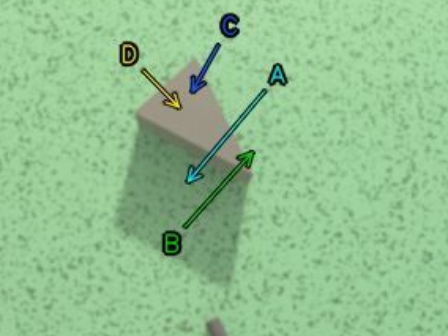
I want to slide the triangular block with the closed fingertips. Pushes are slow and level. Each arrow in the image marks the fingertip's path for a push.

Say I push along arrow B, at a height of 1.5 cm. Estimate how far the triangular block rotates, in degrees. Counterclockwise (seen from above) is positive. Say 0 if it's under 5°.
32
